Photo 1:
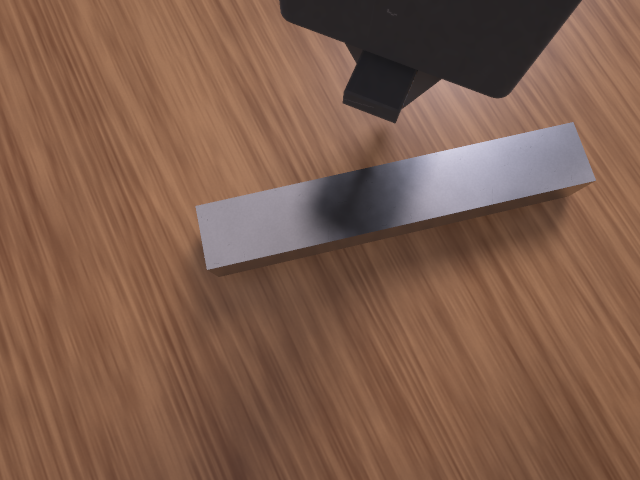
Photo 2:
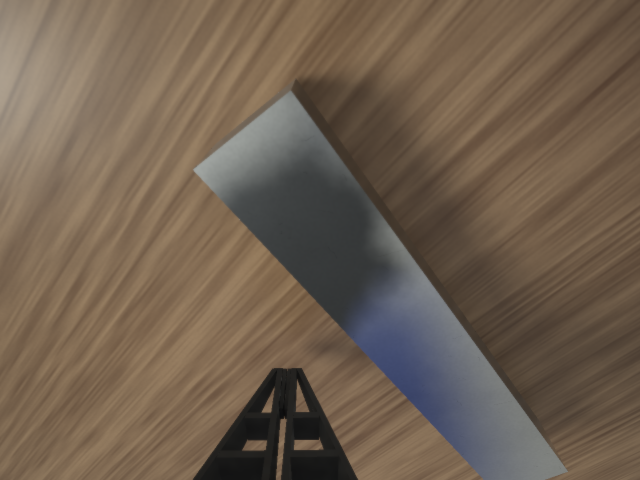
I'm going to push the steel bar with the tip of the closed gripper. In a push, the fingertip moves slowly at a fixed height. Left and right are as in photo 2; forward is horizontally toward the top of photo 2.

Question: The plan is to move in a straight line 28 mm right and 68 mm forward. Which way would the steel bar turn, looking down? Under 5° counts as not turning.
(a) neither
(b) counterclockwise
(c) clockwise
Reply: c

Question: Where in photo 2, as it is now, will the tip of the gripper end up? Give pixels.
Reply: [395, 166]

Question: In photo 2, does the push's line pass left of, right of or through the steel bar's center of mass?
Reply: Left of it
